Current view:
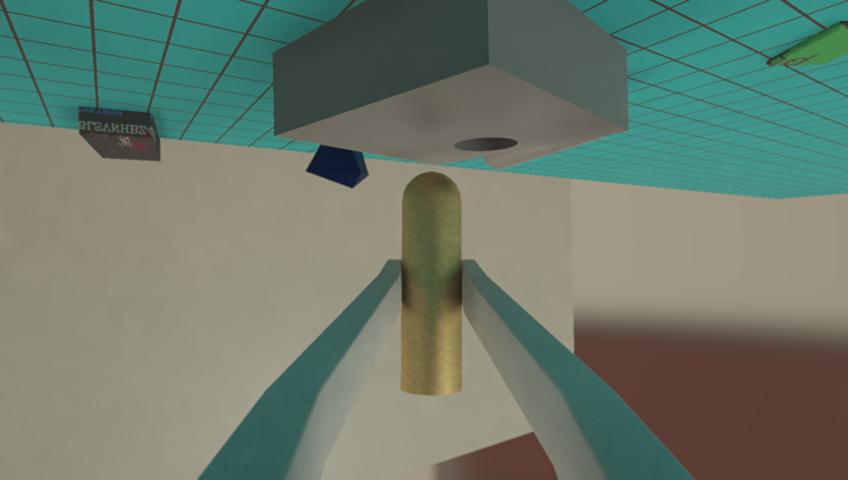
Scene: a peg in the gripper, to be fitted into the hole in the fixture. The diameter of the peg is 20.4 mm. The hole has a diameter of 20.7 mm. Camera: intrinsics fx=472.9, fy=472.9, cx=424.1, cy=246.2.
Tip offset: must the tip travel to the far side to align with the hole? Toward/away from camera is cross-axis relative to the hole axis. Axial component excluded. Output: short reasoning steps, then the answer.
Tip at (431, 173), hole at (485, 144)
Gap along the axis ≈ 7.4 mm
Pushed straight in, it lands at (431, 151)
Its miss has a component of 5.1 px to the far side
Scale that way ≈ 0.62 px/mm
Offset = 5.1 / 0.62 = 8.2 mm
So: No
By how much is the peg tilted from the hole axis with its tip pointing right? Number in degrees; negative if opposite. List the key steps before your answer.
Tip at (431, 173)
50 mm back along its center line: (431, 319)
If it were straight, that would be at (434, 317)
The difference has a component of 2.5 px left
At about 2.93 px/mm, that's 2.5 / 2.93 = 0.9 mm
Its rear end leans asin(0.9 / 50) = 1° that way, so its tip points right
So: 1
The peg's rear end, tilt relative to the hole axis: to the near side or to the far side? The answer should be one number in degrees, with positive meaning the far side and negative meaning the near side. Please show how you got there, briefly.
If it were straight, the peg would be seen about 81° from end-on
It's seen about 76° from end-on
Its rear end leans 81 - 76 = 5° to the near side, so its tip points to the far side
So: -5
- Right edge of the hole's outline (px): (517, 143)
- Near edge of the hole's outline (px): (487, 137)
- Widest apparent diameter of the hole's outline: 64 px
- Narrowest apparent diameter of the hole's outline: 14 px
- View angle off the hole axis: 78°
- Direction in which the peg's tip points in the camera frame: [0.00, -1.00, 0.09]
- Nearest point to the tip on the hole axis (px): (486, 167)
